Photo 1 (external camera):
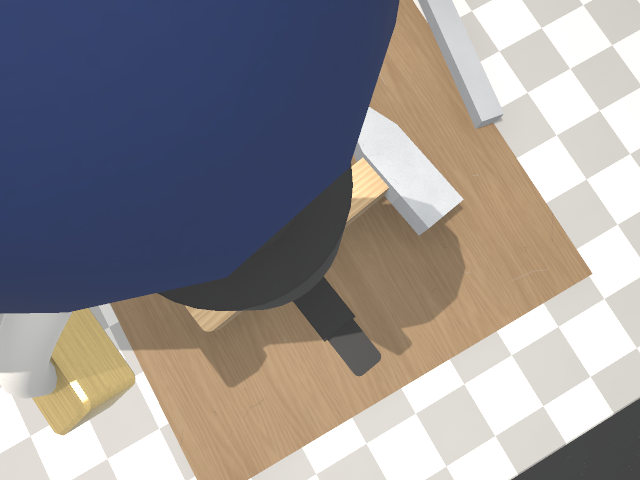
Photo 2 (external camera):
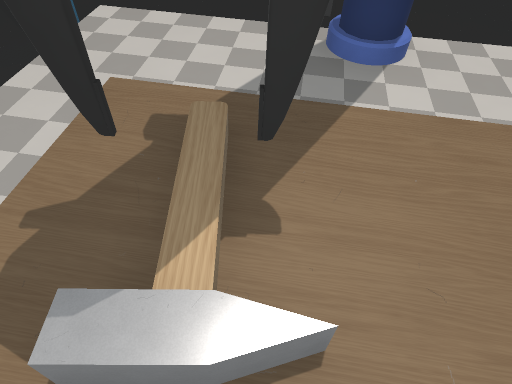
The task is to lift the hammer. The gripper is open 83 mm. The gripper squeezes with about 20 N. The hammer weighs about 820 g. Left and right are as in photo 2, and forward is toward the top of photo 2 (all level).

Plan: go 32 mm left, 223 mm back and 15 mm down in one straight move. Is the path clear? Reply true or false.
true
